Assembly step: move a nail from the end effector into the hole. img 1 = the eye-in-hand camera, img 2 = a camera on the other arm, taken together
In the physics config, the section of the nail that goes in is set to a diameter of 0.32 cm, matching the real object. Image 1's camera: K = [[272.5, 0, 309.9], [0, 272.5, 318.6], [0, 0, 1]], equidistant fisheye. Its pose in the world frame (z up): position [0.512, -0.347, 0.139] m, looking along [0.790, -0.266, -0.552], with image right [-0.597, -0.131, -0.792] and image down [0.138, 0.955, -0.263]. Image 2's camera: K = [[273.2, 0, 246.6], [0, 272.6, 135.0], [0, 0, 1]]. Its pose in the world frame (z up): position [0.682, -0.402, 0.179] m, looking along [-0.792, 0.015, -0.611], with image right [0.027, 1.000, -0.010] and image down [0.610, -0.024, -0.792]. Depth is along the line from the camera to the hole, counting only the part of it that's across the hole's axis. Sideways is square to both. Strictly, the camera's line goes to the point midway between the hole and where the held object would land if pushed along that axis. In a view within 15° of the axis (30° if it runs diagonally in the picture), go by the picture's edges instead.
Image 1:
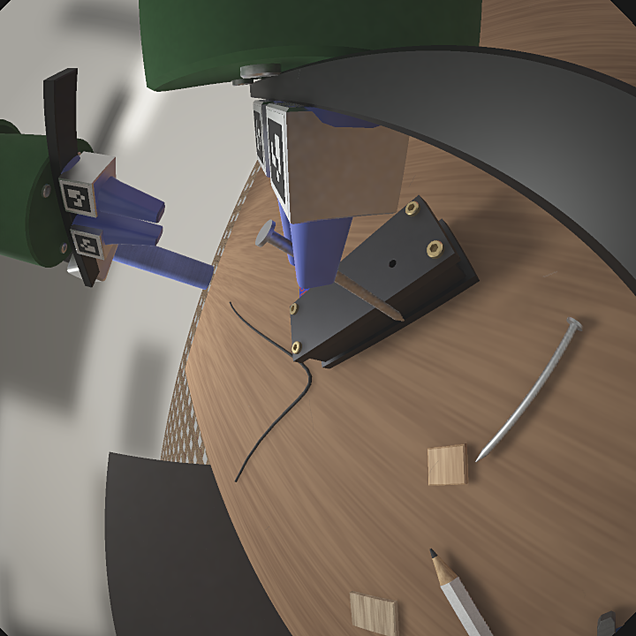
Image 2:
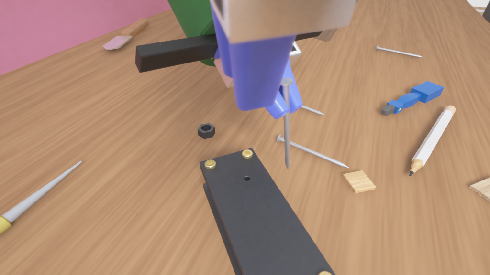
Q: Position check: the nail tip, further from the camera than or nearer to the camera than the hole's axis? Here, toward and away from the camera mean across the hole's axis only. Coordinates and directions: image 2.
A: Further
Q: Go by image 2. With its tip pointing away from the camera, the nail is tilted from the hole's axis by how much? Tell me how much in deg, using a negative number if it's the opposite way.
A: -1
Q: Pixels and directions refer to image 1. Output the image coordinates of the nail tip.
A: [403, 320]
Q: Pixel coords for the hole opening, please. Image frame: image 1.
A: [392, 263]
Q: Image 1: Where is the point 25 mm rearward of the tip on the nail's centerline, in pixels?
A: [358, 290]
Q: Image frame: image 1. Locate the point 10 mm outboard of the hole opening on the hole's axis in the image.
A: [376, 253]
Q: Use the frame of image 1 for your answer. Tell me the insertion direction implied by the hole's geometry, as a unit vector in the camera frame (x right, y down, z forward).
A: [0.79, 0.26, 0.55]
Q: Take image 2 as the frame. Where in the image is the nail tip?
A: [288, 169]
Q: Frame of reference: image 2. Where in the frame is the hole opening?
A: [247, 178]
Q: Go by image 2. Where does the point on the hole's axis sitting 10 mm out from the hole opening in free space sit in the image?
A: [246, 165]
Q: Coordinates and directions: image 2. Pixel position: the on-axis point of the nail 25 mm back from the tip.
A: [287, 136]
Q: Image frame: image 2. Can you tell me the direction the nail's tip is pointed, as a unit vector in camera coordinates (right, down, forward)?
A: [0.11, 0.80, 0.59]
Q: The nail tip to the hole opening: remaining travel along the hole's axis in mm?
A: 0.2 mm
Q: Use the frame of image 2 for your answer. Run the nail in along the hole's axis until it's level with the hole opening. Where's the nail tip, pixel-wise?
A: [288, 169]
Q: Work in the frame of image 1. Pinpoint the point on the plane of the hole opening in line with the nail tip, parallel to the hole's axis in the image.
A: [404, 320]
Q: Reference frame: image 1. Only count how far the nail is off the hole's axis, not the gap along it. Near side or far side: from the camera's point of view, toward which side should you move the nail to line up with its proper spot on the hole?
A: Far side
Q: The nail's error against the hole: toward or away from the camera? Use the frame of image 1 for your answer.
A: Toward
